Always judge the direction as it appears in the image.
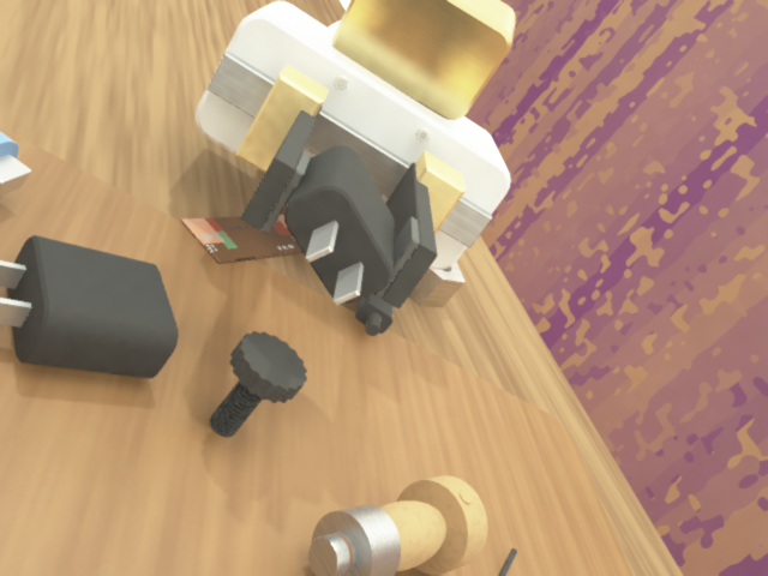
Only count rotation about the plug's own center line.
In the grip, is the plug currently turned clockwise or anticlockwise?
clockwise
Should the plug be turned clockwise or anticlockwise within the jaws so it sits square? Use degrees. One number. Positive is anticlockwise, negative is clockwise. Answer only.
30
